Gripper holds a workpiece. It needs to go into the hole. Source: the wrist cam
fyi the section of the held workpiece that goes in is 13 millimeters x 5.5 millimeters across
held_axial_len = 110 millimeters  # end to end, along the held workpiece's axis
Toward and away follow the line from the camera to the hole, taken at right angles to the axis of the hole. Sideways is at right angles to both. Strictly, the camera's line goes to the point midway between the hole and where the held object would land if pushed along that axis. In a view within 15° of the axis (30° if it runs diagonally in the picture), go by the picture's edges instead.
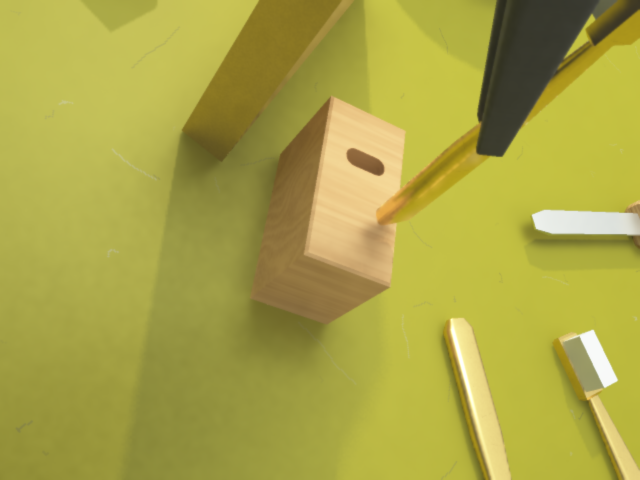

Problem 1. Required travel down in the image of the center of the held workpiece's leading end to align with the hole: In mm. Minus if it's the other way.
-18
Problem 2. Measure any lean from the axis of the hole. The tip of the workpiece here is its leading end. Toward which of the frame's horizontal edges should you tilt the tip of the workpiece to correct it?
Toward the top edge
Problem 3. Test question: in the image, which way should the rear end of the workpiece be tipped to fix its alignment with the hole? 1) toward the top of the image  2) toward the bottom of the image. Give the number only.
2
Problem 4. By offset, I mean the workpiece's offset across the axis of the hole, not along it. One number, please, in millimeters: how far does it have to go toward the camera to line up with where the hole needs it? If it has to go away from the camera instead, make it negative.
-12 mm
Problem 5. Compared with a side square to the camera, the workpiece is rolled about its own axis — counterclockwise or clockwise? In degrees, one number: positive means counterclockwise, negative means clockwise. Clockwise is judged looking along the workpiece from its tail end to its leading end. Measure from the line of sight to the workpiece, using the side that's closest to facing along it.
-22
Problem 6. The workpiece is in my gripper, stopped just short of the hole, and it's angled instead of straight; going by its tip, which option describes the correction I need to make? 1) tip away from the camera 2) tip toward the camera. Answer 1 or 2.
2
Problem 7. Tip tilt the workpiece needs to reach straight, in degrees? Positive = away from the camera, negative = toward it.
-3°
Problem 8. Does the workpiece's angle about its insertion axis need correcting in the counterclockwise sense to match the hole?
No.
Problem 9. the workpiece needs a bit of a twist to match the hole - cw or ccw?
cw
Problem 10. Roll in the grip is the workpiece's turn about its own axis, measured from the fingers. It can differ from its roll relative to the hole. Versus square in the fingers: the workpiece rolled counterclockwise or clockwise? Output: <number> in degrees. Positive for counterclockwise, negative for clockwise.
31
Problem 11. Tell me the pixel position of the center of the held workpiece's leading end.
(387, 219)
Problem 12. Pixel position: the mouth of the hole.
(365, 161)
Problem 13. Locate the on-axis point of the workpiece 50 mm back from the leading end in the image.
(493, 131)
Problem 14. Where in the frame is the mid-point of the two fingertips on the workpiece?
(488, 136)
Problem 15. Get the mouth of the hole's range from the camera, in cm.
21.1 cm
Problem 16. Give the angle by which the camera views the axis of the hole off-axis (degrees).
44°
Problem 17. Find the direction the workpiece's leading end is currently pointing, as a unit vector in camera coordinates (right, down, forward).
[-0.41, 0.39, 0.82]
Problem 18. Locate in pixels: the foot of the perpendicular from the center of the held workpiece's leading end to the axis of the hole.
(372, 155)
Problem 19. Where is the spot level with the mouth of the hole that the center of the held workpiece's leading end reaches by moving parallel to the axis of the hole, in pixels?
(380, 224)
